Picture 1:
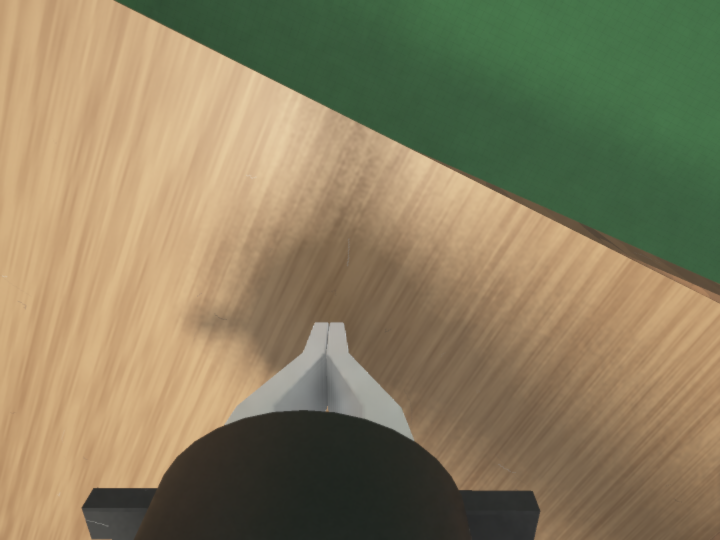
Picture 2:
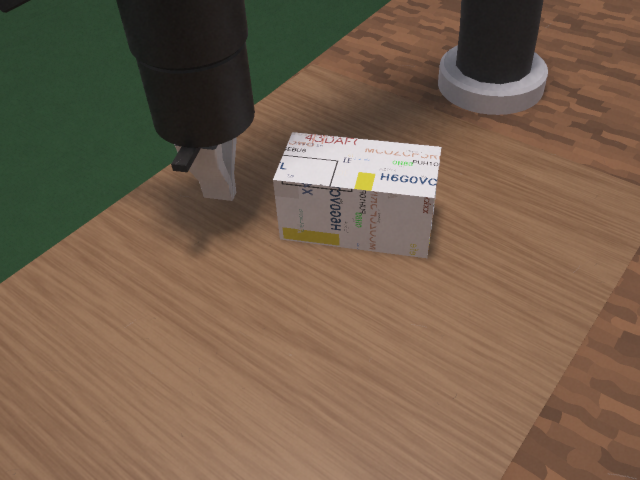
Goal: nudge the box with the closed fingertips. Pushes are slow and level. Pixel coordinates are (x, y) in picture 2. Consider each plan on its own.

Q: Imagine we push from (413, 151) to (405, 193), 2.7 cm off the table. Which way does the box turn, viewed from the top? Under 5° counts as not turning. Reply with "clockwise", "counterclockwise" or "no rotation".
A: clockwise

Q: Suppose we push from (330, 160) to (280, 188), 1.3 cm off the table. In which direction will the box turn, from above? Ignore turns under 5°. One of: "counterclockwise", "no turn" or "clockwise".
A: counterclockwise

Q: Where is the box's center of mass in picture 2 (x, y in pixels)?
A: (358, 194)

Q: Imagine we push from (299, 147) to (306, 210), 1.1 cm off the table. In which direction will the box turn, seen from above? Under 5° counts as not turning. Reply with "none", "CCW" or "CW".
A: CCW

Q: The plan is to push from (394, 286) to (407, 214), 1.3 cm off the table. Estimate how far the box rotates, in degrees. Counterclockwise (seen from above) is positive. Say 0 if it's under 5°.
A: 38

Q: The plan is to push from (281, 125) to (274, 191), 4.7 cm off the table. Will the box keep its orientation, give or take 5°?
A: No.

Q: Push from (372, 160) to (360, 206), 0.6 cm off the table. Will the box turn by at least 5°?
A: No.

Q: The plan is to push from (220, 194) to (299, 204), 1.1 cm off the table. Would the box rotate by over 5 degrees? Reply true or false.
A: false

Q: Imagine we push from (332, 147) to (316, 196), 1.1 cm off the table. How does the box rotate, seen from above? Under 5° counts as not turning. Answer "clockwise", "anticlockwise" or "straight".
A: anticlockwise

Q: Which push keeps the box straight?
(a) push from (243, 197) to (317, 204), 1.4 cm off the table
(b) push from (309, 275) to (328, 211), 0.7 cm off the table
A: (a)

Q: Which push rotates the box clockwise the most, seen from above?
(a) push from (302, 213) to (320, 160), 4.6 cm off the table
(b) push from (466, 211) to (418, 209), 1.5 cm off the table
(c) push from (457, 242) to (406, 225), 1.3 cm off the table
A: (a)

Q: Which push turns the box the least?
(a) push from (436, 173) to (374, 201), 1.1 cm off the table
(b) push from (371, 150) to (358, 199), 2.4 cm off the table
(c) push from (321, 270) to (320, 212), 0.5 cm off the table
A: (b)
